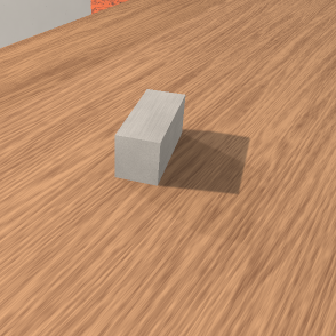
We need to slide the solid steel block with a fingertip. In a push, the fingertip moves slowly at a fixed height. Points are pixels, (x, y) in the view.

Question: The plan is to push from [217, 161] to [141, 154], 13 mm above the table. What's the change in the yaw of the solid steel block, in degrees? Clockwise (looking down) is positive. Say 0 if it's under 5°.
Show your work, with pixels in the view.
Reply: In the view, it goes mostly left.
The center of mass is at [151, 133].
The push's line passes below the center of mass.
Pushing left, below the center of mass, turns it clockwise.
Answer: 30
